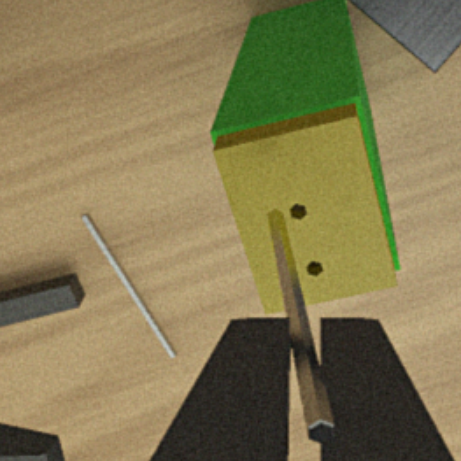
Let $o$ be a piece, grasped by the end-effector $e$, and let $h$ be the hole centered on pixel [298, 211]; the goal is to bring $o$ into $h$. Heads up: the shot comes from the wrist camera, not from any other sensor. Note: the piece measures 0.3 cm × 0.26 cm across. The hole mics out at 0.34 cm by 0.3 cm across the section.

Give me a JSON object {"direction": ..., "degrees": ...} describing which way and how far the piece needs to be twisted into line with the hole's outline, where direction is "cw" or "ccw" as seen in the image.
{"direction": "ccw", "degrees": 13}

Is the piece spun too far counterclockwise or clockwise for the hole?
Clockwise

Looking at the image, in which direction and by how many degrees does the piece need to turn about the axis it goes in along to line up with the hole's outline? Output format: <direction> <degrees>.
counterclockwise 13

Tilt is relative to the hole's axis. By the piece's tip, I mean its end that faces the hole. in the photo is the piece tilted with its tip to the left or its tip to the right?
left

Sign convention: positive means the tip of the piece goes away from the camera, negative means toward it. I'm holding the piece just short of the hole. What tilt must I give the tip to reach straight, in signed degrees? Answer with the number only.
-4

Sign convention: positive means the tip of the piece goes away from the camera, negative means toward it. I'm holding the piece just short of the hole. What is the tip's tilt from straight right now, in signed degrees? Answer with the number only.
4

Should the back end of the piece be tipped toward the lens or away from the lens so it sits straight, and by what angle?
Away from the lens, 4°

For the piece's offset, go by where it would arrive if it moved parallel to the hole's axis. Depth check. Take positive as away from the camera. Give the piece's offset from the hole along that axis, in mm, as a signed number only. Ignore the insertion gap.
-4.0

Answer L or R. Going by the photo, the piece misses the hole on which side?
L
